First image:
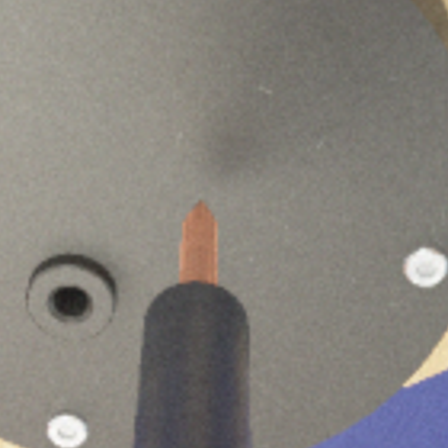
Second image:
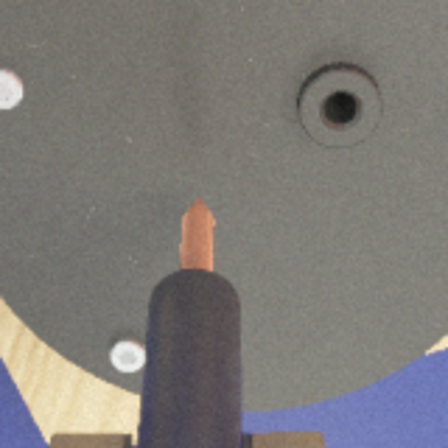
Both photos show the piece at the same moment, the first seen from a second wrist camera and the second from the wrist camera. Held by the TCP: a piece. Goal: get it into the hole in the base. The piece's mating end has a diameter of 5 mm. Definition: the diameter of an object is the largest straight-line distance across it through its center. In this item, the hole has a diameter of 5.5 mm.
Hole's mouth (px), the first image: (70,304)
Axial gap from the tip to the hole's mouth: 1.4 mm
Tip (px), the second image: (198,199)
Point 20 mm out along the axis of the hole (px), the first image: (54,381)
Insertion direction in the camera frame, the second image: [-0.05, -0.54, 0.84]
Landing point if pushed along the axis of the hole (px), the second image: (198,195)
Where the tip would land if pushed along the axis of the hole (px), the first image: (201,197)
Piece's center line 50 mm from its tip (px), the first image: (193,397)
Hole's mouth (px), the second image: (341,110)
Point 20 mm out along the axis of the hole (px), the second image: (354,161)
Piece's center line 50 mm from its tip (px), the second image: (192,369)
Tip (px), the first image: (201,202)

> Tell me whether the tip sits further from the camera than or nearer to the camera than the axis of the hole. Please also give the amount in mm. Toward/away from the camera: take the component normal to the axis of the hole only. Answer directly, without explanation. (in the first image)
Nearer, 21.7 mm

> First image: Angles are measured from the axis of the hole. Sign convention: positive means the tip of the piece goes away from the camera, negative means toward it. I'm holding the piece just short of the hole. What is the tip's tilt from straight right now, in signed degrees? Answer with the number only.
2.1

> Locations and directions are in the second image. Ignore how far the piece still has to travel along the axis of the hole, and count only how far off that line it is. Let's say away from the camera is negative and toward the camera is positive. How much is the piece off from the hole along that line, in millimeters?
-11.4 mm

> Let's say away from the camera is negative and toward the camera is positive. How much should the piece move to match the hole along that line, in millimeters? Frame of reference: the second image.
+11.4 mm

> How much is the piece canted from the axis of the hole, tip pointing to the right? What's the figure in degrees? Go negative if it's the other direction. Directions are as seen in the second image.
2.0

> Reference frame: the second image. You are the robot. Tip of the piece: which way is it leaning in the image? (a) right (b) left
a
